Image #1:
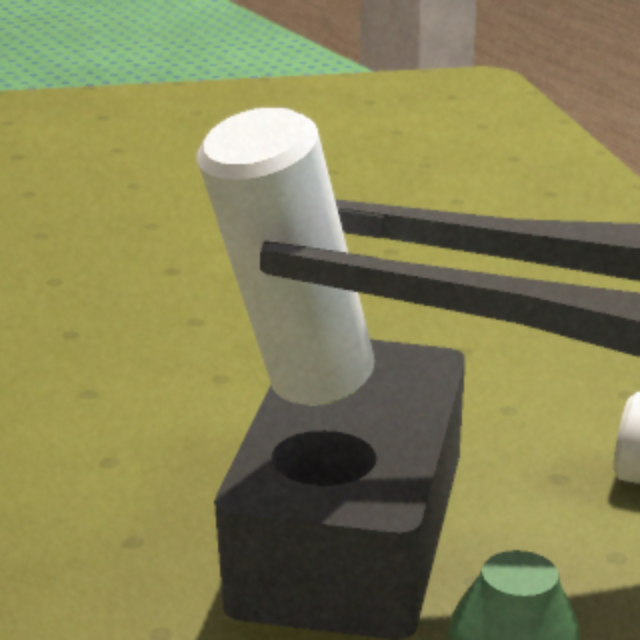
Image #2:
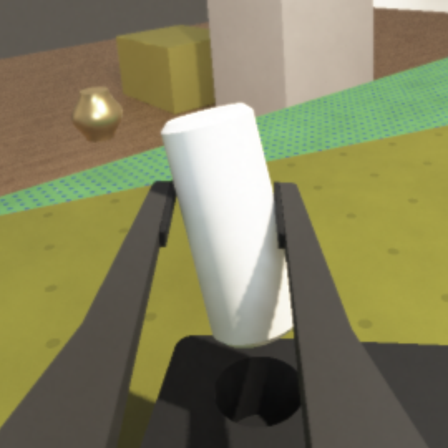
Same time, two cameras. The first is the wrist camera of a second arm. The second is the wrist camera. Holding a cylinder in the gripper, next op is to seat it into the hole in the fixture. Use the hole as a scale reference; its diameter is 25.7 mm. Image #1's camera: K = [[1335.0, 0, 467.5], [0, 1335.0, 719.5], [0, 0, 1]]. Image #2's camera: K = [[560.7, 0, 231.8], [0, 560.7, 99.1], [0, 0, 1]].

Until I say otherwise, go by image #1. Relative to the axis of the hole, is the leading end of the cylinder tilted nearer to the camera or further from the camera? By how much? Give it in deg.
Further, 9°
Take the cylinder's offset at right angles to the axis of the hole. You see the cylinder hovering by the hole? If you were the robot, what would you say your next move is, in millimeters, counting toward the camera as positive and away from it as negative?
+1 mm
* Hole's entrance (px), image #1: (324, 457)
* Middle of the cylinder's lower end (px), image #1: (324, 376)
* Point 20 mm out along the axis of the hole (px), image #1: (322, 382)
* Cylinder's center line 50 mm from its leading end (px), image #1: (267, 179)
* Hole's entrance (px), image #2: (259, 389)
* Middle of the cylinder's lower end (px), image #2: (258, 326)
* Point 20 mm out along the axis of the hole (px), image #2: (254, 329)
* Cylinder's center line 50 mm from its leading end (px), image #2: (213, 148)
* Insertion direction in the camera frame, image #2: [0.07, 0.96, 0.28]
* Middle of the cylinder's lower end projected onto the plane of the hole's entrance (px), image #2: (262, 389)
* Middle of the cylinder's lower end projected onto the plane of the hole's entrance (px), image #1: (325, 455)
